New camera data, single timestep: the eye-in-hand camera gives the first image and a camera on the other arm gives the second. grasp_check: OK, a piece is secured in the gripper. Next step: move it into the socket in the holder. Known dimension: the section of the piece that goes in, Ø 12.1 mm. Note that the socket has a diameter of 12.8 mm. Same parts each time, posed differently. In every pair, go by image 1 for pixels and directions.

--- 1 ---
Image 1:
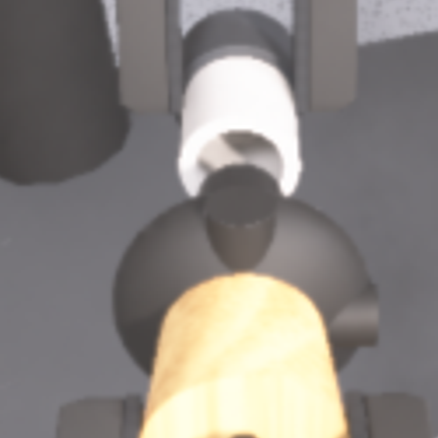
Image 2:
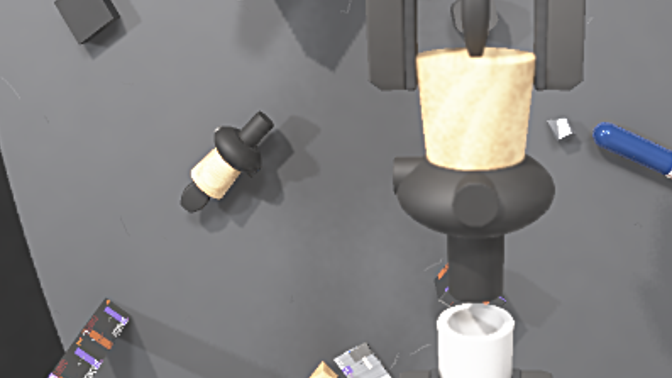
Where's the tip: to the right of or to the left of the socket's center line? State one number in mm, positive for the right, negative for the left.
0
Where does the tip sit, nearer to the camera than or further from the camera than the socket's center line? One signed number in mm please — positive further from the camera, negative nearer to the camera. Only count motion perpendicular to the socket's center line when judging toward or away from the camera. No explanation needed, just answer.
0
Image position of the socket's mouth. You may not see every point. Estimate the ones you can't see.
[239, 167]
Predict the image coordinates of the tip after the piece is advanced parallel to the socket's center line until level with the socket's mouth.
[239, 167]
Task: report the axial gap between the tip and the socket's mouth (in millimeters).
8

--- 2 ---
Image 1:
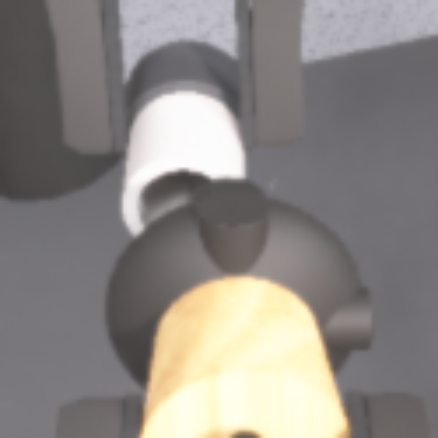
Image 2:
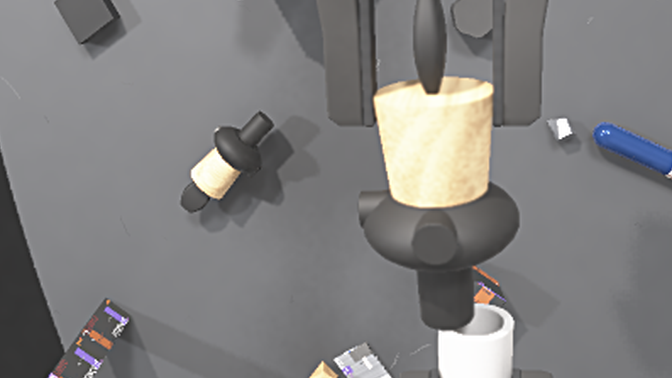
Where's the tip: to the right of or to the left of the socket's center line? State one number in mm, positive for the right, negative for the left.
6
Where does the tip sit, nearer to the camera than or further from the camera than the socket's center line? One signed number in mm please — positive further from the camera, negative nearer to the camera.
0
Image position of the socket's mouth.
[183, 207]
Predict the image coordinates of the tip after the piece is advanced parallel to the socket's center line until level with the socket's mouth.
[227, 206]
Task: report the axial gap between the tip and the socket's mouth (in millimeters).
1

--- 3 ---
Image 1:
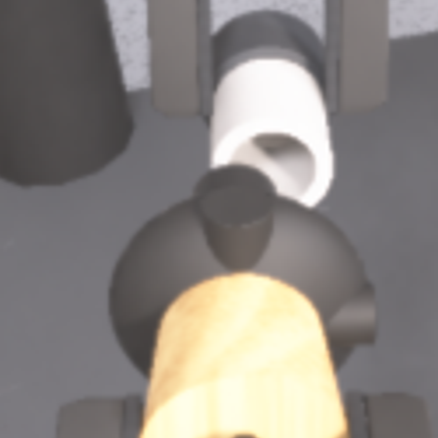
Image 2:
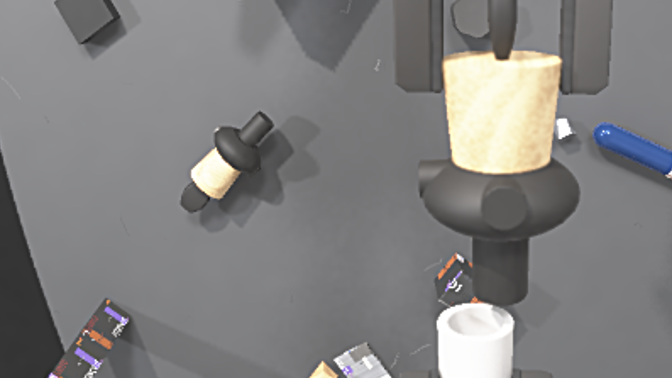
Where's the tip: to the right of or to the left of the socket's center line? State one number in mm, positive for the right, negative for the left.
-5
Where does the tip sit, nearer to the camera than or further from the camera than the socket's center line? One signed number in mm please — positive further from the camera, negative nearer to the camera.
0
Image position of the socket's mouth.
[272, 169]
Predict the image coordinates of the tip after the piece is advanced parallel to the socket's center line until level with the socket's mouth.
[234, 170]
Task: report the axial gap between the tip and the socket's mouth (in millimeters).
7

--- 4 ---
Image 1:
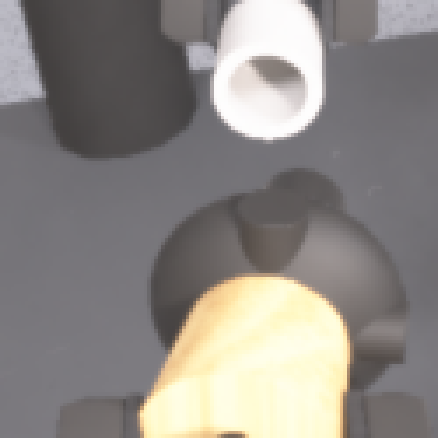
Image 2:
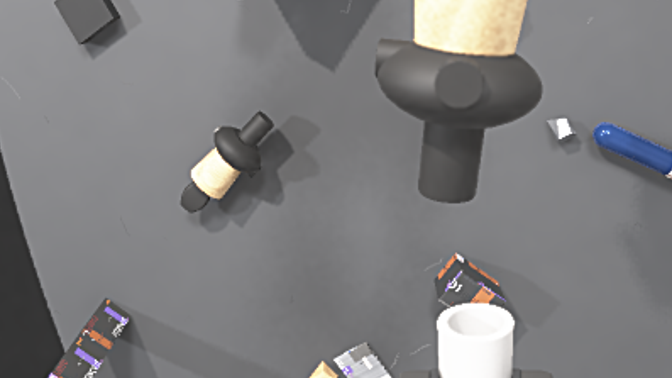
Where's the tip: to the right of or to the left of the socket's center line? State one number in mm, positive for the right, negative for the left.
6
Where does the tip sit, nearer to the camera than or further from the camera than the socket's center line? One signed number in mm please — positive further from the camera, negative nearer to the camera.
1
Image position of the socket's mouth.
[267, 91]
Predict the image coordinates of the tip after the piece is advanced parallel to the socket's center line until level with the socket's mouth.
[306, 96]
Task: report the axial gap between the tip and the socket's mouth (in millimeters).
30

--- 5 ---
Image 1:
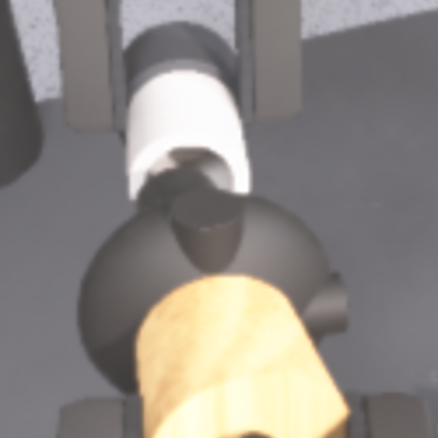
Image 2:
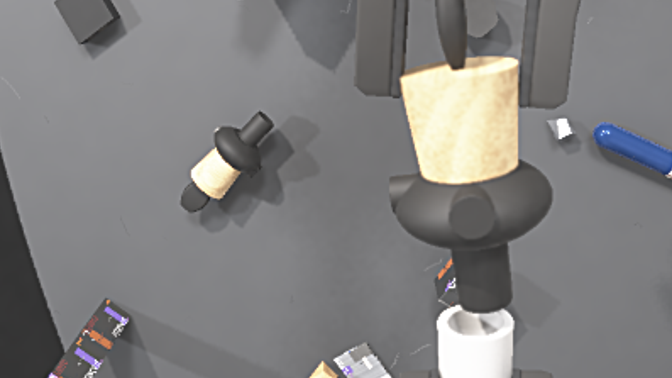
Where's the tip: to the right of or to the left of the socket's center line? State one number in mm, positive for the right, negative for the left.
-2
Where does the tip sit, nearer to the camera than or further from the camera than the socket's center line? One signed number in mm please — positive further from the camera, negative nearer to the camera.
-1
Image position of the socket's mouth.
[189, 183]
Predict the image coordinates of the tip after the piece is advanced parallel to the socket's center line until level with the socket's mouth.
[173, 179]
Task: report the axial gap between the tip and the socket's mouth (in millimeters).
6
